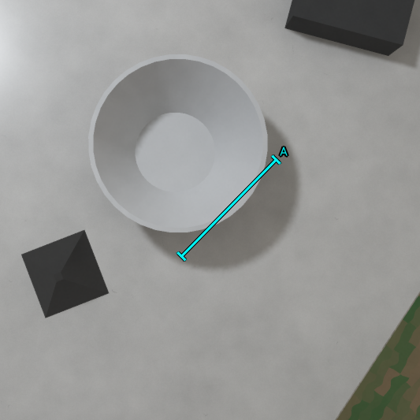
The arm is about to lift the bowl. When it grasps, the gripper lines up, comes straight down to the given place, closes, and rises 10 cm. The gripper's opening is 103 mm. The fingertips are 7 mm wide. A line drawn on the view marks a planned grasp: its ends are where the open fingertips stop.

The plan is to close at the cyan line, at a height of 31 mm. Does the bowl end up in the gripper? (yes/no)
no
